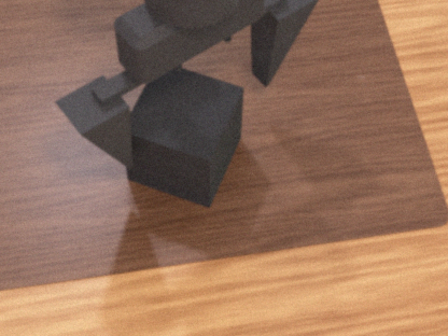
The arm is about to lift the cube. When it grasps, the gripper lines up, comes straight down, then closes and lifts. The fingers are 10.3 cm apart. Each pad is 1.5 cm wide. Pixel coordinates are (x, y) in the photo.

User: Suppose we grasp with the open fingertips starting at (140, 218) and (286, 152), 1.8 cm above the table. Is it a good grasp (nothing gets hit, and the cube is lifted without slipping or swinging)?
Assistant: No
